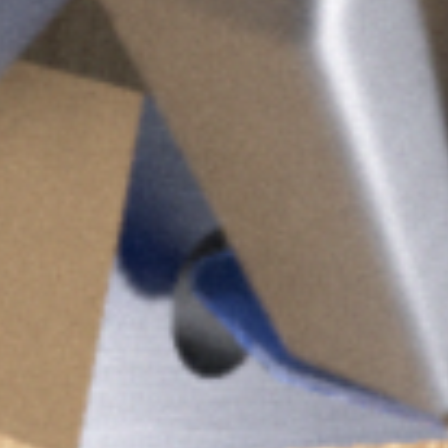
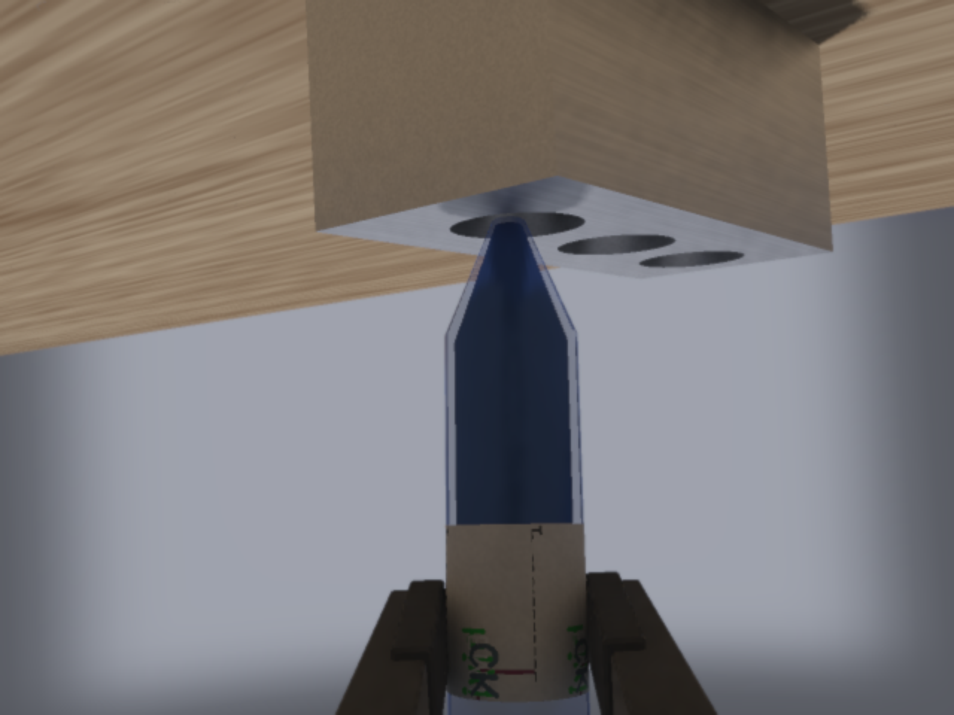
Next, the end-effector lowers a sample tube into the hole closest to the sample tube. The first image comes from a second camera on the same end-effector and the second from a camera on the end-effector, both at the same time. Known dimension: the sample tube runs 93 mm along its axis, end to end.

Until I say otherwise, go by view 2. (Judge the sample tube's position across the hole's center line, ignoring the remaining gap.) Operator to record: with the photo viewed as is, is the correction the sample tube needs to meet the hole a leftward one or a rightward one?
Rightward

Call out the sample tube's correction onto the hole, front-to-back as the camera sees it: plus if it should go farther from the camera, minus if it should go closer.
+6.9 mm

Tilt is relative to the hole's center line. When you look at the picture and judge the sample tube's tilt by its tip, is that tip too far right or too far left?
The tip is too far right.

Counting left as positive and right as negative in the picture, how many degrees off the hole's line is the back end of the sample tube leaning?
2°

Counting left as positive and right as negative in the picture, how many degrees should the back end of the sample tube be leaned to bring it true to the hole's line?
-2°

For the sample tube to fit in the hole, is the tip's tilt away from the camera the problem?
Yes
